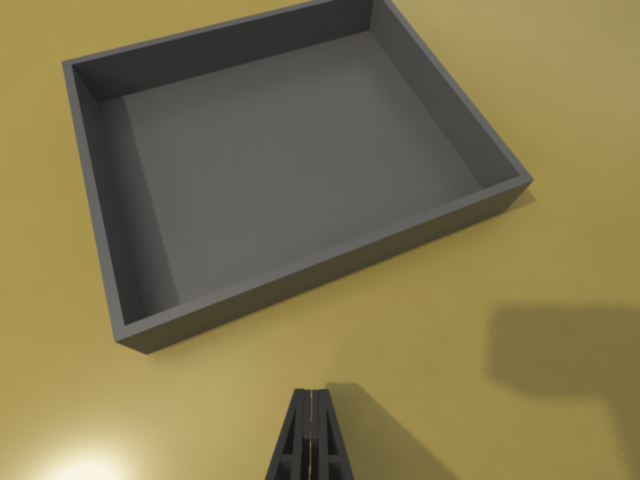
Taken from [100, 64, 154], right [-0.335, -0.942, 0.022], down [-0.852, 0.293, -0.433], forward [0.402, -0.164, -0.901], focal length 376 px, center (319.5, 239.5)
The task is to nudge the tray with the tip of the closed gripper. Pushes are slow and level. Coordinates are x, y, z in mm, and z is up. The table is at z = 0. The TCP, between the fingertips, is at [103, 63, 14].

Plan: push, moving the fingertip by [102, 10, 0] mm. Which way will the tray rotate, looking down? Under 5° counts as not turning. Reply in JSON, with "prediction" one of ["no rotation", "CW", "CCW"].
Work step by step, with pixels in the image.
The push goes from [311, 410] to [215, 180].
In the image, it goes mostly up.
The center of mass is at [283, 145]. Projected to the push's height, it's at [282, 135].
The push's line passes left of the center of mass.
Pushing up, left of the center of mass, turns it clockwise.
Answer: {"prediction": "CW"}
